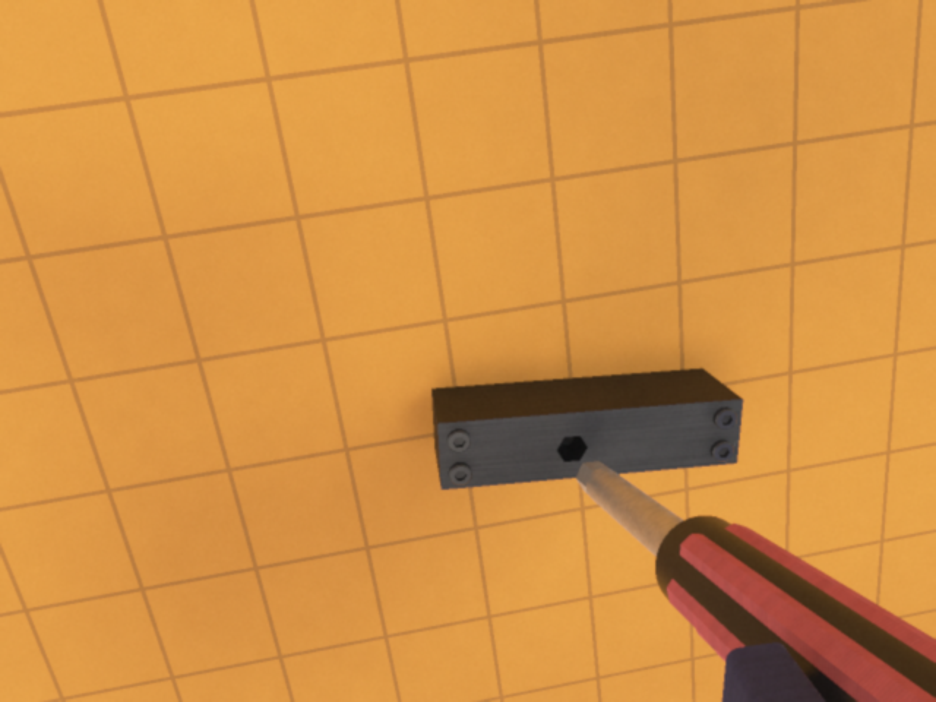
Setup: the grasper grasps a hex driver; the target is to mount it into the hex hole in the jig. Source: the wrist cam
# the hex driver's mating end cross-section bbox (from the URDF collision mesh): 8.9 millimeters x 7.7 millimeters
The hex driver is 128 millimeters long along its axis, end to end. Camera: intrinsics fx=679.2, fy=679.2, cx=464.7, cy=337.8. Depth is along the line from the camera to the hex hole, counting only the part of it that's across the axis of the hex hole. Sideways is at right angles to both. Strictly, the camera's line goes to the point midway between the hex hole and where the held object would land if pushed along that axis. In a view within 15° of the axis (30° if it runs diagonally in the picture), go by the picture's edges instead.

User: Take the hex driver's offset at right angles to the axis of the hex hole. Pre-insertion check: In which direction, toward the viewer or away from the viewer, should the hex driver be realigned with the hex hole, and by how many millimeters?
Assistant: Toward the viewer, 2 mm

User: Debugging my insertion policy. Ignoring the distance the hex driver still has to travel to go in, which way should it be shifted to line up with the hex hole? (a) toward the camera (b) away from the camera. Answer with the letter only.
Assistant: a

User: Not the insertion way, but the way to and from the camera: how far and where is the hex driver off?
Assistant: 2 mm too far from the camera

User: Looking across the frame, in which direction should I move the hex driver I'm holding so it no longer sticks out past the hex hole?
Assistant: To the left.

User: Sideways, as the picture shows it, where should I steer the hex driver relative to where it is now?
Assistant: Further left

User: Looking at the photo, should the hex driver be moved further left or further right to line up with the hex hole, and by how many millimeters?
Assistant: Further left, 1 mm

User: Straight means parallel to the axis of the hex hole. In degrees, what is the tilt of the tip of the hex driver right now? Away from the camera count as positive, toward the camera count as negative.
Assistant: +13°

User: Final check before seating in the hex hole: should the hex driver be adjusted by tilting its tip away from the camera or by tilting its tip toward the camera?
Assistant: It should be adjusted by tilting its tip 13° toward the camera.

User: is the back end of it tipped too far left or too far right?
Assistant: right
